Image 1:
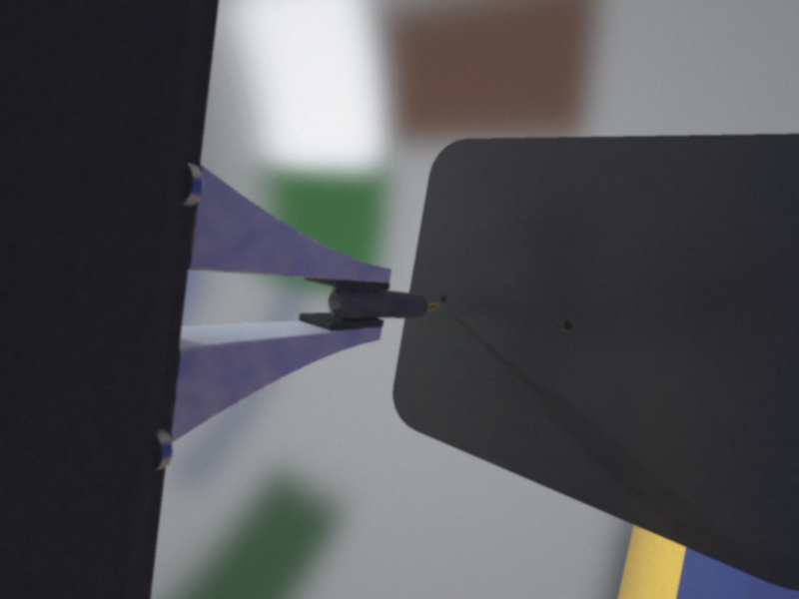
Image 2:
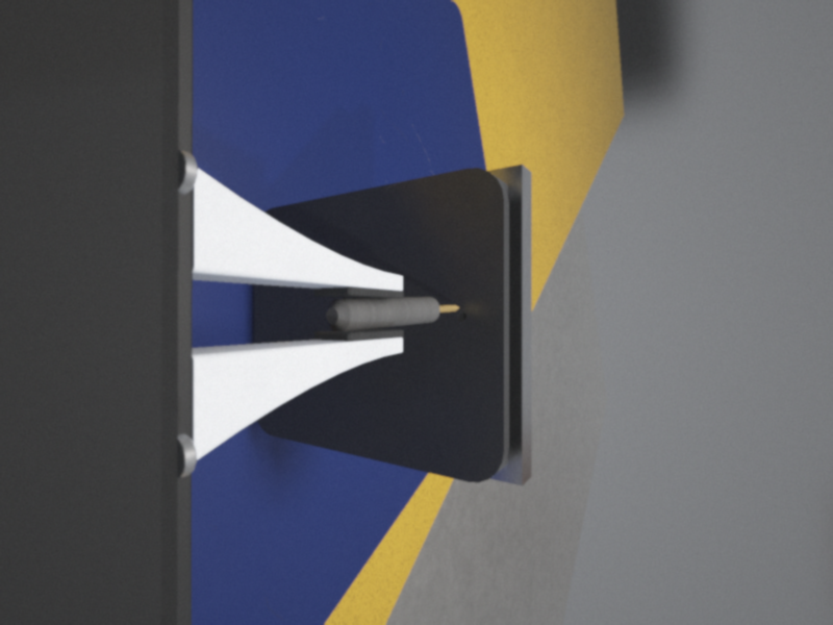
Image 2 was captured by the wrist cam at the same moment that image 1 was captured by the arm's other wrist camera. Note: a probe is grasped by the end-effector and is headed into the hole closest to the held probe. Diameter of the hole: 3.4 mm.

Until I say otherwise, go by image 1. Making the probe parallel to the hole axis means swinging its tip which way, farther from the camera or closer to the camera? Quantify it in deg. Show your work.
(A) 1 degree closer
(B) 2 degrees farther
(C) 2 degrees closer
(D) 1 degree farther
Tip at (441, 307)
50 mm back along its center line: (354, 302)
If it were straight, that would be at (347, 309)
The difference has a component of 6.8 px closer to the camera
At about 3.21 px/mm, that's 6.8 / 3.21 = 2.1 mm
Its tail end leans asin(2.1 / 50) = 2° that way, so its tip points farther from the camera
Final answer: C
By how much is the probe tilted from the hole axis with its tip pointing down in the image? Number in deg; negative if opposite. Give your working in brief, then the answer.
Tip at (441, 307)
50 mm back along its center line: (354, 302)
If it were straight, that would be at (347, 309)
The difference has a component of 7.5 px up in the image
At about 4.13 px/mm, that's 7.5 / 4.13 = 1.8 mm
Its tail end leans asin(1.8 / 50) = 2° that way, so its tip points down in the image
Final answer: +2
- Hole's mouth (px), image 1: (444, 299)
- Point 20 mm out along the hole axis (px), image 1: (415, 298)
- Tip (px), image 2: (459, 307)
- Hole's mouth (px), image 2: (461, 316)
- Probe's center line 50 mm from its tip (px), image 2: (355, 314)
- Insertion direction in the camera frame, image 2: [0.54, 0.00, 0.84]
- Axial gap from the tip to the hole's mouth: 1.7 mm
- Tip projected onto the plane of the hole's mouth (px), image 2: (461, 307)
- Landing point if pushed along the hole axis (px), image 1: (443, 307)
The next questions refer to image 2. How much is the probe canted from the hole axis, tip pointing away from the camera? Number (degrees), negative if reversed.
-2
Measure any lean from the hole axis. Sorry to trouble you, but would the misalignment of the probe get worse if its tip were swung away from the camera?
No
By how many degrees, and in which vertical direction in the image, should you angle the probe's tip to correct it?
3° down
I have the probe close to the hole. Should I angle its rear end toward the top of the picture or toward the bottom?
Top
